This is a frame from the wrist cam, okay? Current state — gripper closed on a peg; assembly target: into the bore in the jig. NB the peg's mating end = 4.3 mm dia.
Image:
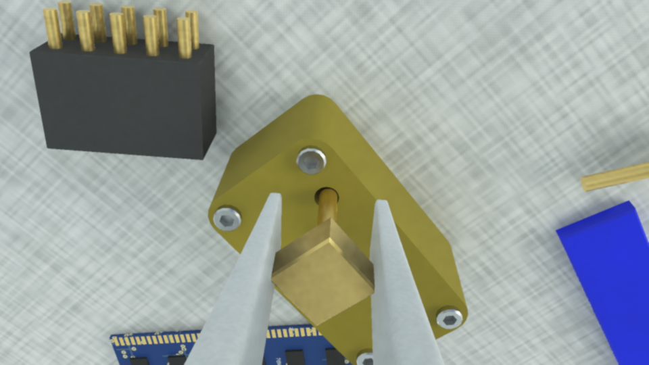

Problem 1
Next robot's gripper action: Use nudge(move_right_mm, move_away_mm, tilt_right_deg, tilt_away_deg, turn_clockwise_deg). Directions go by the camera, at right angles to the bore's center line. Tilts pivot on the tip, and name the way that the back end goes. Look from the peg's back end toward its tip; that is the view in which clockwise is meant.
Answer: nudge(-0.4, 0.5, 0, 0, 0)
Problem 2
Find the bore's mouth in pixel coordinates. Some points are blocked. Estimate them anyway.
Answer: [326, 197]
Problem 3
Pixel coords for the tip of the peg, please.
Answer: [328, 196]
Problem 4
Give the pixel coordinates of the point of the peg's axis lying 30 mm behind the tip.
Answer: [323, 273]
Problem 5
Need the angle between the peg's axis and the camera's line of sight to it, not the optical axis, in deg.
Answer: 30°
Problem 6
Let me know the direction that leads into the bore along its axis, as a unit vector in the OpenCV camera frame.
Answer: [0.05, -0.48, 0.88]
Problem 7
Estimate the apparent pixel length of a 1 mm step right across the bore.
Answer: 4.1
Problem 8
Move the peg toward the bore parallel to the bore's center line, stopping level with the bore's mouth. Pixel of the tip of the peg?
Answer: [328, 196]
